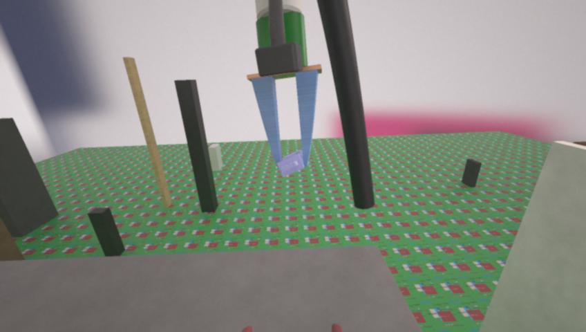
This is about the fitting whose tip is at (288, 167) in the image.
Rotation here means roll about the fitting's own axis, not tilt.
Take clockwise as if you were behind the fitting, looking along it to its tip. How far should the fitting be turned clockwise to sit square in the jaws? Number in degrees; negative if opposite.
-20.5
